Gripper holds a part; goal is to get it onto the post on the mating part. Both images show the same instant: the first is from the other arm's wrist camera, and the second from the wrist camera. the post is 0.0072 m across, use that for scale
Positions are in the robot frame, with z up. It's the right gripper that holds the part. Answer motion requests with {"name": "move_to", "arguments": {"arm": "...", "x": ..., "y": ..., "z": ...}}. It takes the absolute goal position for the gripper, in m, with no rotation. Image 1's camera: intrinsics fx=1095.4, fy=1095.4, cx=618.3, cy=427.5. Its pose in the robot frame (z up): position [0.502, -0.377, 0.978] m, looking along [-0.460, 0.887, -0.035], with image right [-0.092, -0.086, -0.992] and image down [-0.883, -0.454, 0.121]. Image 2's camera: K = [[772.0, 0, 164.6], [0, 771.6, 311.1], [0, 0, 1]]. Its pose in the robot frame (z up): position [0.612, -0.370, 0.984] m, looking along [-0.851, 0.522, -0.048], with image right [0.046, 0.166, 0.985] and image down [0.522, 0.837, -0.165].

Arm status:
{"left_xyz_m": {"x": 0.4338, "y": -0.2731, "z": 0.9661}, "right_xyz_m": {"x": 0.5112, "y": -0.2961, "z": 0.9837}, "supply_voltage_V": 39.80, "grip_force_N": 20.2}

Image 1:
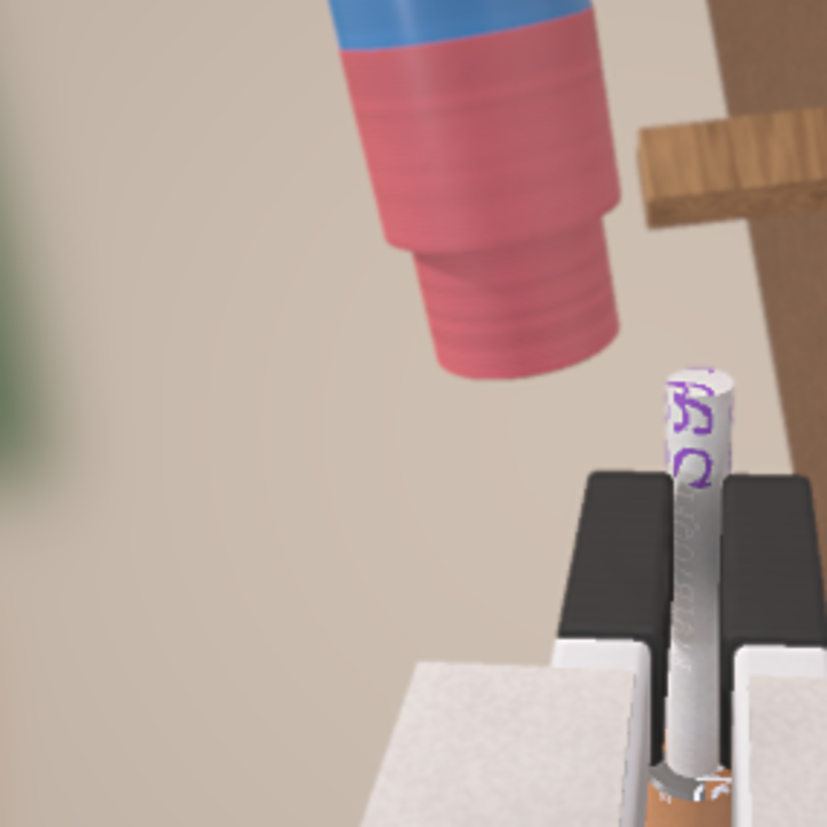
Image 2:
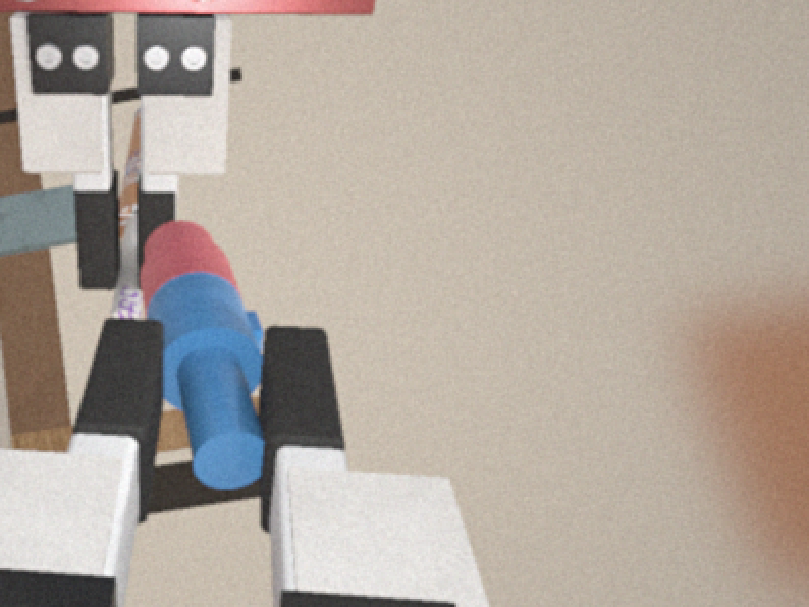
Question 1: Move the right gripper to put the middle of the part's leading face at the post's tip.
{"name": "move_to", "arguments": {"arm": "right", "x": 0.4938, "y": -0.2706, "z": 0.9670}}
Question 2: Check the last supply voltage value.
39.80 V
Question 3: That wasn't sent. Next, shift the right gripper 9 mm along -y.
{"name": "move_to", "arguments": {"arm": "right", "x": 0.5112, "y": -0.3051, "z": 0.9837}}
